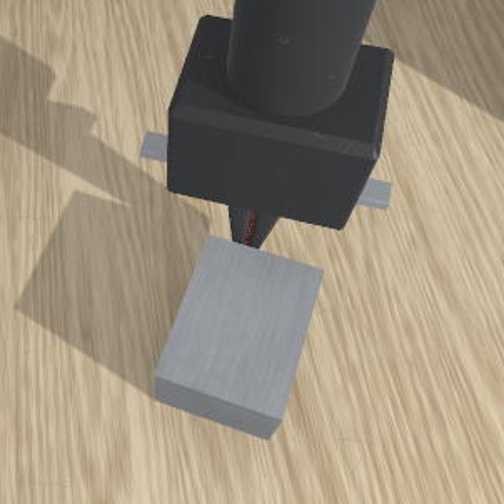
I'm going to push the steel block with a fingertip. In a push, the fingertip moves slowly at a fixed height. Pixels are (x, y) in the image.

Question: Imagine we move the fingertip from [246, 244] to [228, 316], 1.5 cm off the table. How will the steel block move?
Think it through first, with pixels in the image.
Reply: In the image, it goes mostly down.
The center of mass is at [238, 336]. Projected to the push's height, it's at [236, 341].
The push's line passes left of the center of mass.
Pushing down, left of the center of mass, turns it counterclockwise.
Answer: It slides, and turns counterclockwise by about 10° (seen from above).
